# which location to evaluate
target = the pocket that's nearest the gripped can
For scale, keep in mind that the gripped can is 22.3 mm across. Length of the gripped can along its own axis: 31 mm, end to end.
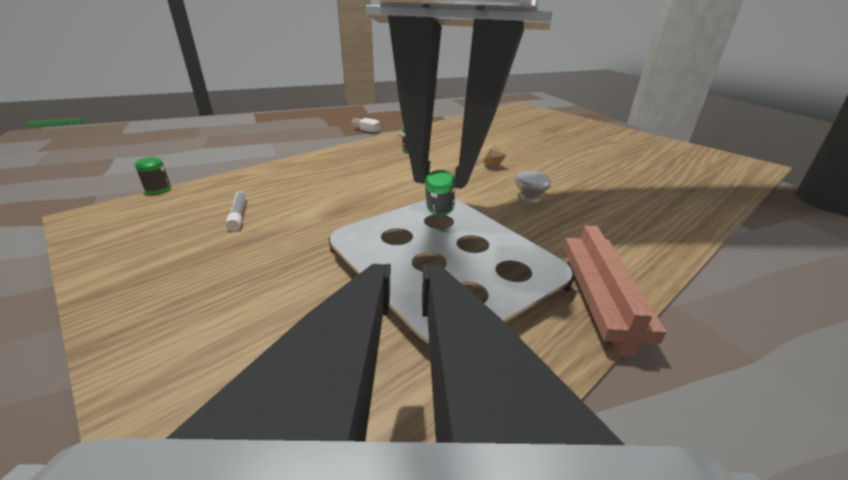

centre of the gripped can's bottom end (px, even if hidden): (440, 207)
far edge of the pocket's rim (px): (439, 213)
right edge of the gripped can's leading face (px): (452, 207)
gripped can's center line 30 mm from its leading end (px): (439, 178)
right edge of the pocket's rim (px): (454, 222)
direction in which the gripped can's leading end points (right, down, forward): [0.05, 0.65, 0.76]
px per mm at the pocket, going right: 1.3
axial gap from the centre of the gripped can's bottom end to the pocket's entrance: 8.8 mm
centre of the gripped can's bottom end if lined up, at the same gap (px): (439, 211)
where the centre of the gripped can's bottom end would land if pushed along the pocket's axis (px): (440, 217)
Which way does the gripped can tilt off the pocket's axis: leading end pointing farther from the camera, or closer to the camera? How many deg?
farther, 17°
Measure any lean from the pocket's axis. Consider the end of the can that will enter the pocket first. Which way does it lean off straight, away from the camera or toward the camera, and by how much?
Away from the camera, 17°
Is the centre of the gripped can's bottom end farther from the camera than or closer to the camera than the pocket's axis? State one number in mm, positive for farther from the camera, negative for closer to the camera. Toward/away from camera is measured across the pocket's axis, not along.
6.5
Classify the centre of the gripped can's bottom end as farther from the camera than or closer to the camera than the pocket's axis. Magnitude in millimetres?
farther, 6.5 mm
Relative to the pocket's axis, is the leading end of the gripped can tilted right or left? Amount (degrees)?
right, 3°
